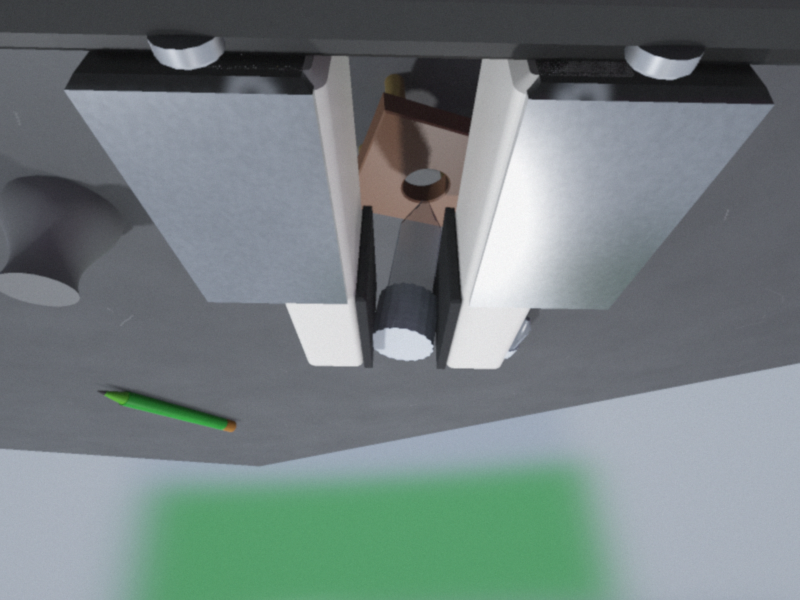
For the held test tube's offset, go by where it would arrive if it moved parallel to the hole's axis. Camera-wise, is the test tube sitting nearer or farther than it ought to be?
farther
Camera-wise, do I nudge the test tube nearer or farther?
nearer
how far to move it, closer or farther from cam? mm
closer, 0.7 mm
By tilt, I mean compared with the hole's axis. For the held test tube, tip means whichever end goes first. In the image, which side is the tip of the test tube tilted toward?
Right
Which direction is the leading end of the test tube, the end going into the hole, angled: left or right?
right
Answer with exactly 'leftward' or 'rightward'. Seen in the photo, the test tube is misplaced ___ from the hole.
leftward
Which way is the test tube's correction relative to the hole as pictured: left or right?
Right
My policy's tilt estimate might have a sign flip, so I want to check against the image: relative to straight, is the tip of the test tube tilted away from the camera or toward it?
The tip is tilted away from the camera.
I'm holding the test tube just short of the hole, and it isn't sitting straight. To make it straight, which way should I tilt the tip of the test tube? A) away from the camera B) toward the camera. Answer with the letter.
B
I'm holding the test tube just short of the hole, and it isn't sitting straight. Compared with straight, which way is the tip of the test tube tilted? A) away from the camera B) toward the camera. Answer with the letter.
A
